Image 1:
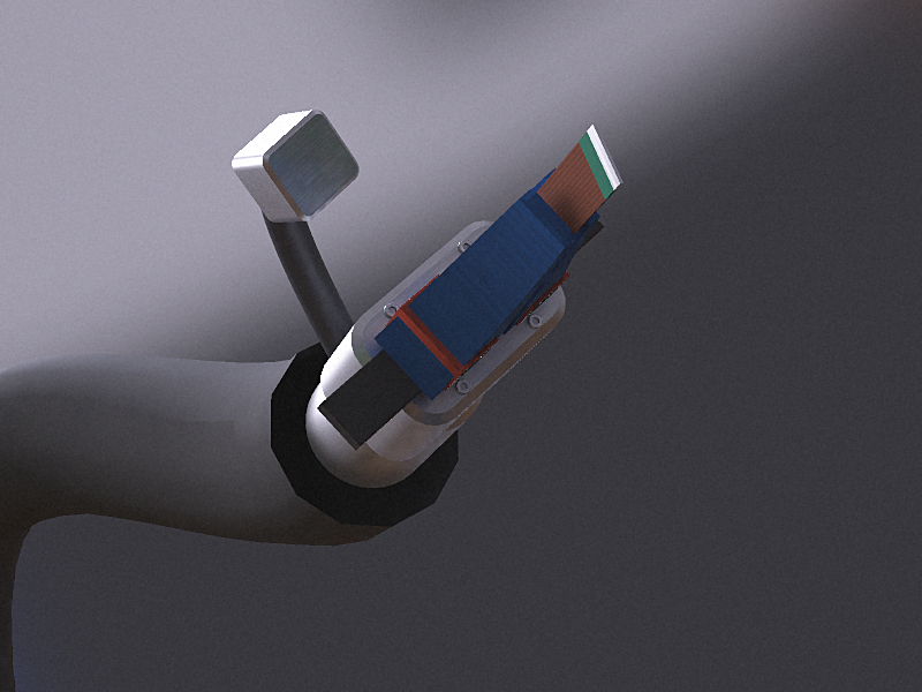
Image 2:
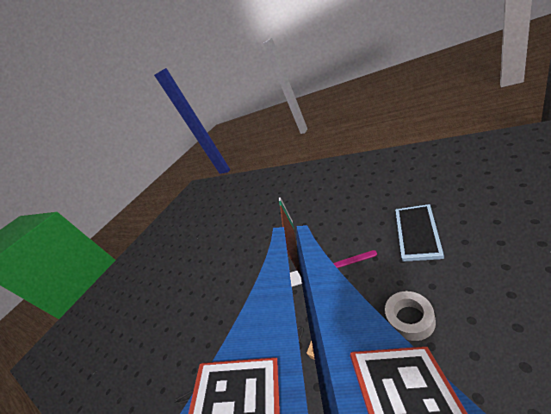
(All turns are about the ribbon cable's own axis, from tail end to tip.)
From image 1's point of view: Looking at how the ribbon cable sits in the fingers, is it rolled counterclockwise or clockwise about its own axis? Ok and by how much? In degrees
clockwise, 22 deg
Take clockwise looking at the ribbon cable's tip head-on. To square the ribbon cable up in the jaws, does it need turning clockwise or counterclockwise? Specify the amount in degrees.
counterclockwise, 22 deg
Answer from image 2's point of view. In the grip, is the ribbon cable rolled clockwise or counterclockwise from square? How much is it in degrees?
counterclockwise, 22 deg
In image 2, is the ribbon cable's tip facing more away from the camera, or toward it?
away
